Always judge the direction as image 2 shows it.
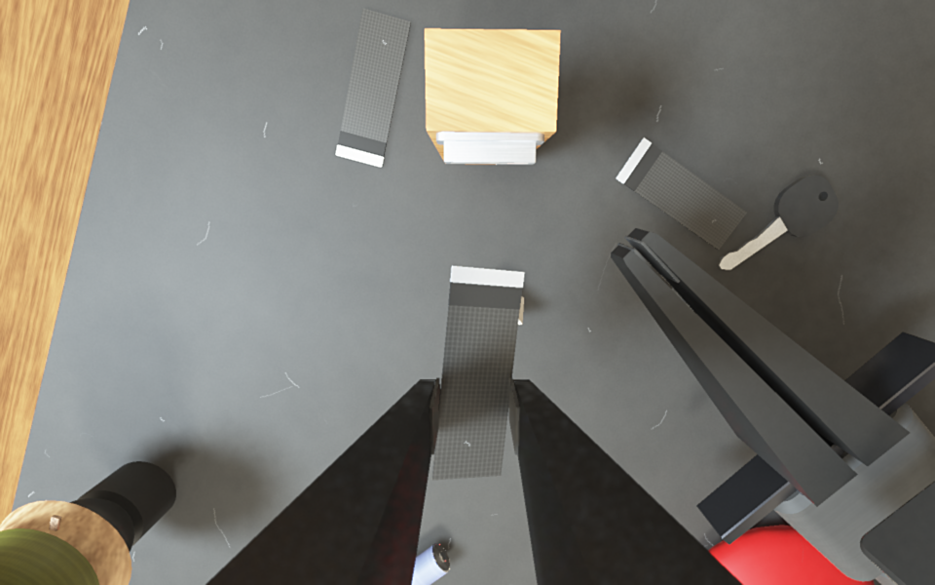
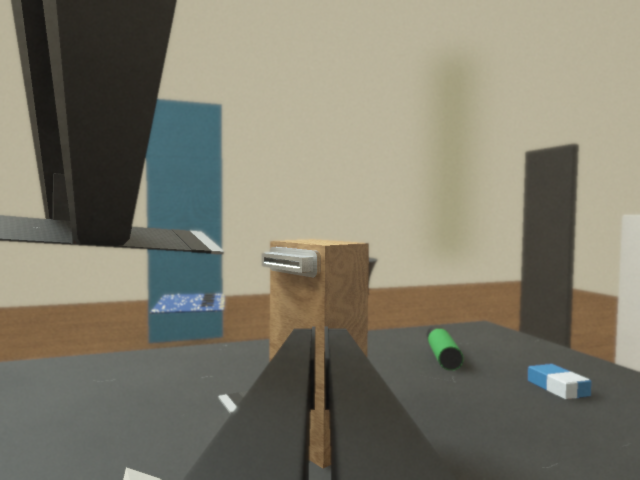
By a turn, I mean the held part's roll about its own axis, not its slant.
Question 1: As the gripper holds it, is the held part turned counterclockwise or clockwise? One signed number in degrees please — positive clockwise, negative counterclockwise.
16.8

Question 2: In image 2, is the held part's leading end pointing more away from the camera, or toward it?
Away
